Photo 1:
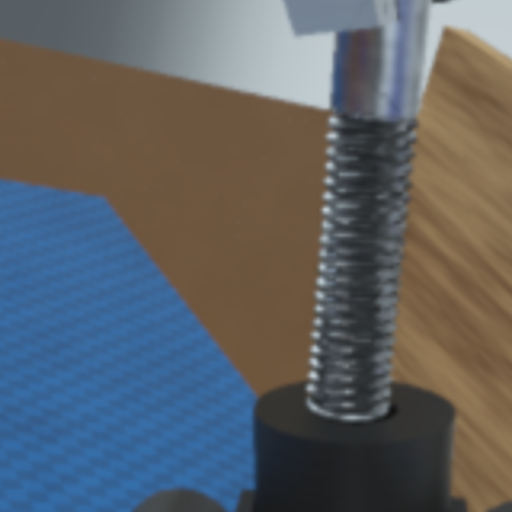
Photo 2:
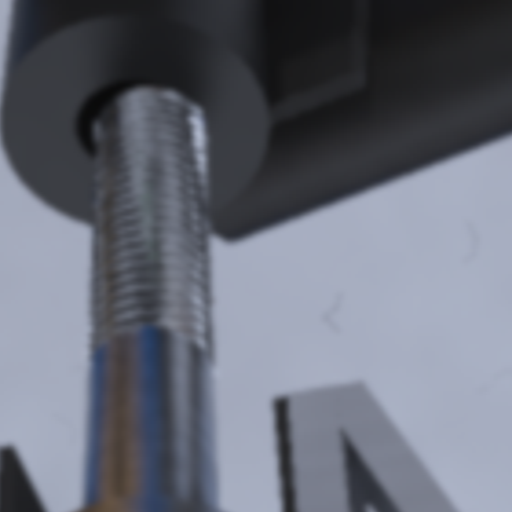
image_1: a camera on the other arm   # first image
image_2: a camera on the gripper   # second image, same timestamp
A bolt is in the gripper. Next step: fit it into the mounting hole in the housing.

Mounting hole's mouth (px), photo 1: (354, 408)
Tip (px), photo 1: (347, 407)
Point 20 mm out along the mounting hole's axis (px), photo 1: (361, 191)
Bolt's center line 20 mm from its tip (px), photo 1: (366, 192)
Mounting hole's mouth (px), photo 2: (133, 127)
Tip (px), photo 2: (151, 131)
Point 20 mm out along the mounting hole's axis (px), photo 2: (126, 319)
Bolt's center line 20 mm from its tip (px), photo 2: (150, 305)
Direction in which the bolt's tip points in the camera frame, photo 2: [0.03, -0.42, 0.91]
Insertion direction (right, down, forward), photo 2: [0.04, -0.49, 0.87]
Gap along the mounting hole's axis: 0 mm
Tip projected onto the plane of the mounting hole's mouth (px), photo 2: (151, 127)
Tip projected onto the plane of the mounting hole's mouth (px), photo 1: (346, 412)

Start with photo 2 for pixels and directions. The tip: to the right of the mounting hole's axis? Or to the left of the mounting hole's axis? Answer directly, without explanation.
Right

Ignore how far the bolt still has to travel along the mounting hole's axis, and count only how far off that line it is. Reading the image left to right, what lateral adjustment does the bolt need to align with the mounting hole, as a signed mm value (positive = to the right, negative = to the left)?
-1 mm

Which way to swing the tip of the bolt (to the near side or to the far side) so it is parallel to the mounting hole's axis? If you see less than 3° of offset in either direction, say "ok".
Near side

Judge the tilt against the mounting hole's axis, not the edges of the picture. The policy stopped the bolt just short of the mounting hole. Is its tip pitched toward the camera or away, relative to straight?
Its tip is pitched away from the camera.

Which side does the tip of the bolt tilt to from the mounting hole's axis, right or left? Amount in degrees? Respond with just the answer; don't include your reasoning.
0.7° left
